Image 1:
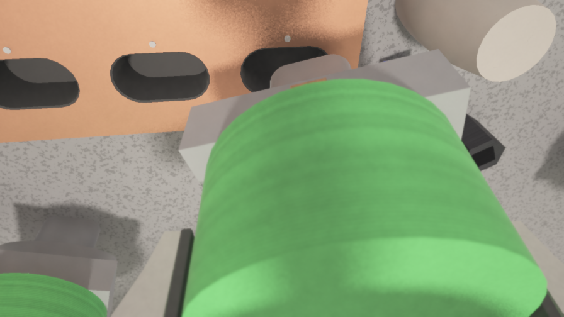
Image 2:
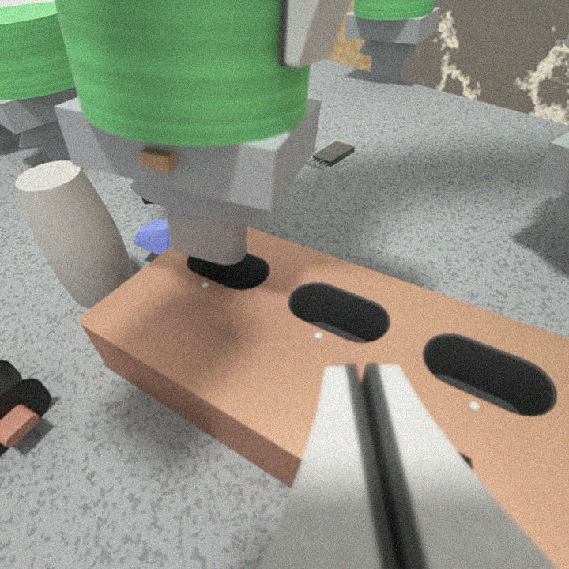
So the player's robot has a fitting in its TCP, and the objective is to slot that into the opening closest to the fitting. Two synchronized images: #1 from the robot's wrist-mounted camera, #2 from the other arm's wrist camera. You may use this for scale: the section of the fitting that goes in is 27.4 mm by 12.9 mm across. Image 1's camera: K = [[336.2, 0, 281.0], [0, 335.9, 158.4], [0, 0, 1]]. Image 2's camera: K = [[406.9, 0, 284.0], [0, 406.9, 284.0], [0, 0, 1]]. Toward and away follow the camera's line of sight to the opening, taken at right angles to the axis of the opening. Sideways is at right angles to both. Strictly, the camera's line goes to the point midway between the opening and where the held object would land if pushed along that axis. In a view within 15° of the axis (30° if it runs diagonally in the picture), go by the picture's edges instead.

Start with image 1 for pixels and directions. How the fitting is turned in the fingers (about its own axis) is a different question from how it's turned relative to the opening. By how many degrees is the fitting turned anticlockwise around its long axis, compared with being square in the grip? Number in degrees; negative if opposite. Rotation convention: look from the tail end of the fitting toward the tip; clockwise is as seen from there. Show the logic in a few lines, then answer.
Across its tip, its midline runs from (273, 84) to (347, 67)
Square in the fingers, that would run from (271, 76) to (347, 75)
So it's rolled about 14° anticlockwise
=> 14
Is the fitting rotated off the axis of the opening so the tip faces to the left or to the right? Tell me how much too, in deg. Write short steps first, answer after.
Tip at (309, 75)
50 mm back along its center line: (330, 191)
If it were straight, that would be at (350, 173)
The difference has a component of 24.7 px to the left
At about 4.42 px/mm, that's 24.7 / 4.42 = 5.6 mm
Its tail end leans asin(5.6 / 50) = 6° that way, so its tip points to the right
=> right, 6 degrees
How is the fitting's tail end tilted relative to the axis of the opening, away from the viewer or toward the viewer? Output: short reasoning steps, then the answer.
Tip at (309, 75)
50 mm back along its center line: (330, 191)
If it were straight, that would be at (350, 173)
The difference has a component of 11.3 px away from the viewer
At about 3.05 px/mm, that's 11.3 / 3.05 = 3.7 mm
Its tail end leans asin(3.7 / 50) = 4° that way, so its tip points toward the viewer
=> away
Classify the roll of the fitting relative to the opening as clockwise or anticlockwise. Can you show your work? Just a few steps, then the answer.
Across its tip, its midline runs from (273, 84) to (347, 67)
Matched to the opening, that would run from (271, 76) to (347, 75)
So it's rolled about 14° anticlockwise
=> anticlockwise
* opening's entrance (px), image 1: (286, 71)
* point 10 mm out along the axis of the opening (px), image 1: (290, 85)
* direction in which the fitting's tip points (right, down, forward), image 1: [-0.04, -0.71, 0.70]
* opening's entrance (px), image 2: (227, 265)
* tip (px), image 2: (208, 248)
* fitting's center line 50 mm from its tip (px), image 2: (198, 95)
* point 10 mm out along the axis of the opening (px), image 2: (222, 242)
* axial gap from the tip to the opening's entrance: 4.7 mm
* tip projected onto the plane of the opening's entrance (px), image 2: (211, 259)
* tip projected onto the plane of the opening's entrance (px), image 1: (307, 70)
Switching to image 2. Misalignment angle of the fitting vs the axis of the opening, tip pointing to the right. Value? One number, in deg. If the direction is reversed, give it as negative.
-8
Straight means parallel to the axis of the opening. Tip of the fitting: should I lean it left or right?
Right.
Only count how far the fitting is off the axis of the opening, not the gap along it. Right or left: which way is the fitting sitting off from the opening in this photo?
left
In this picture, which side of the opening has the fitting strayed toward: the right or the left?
It has strayed toward the left.
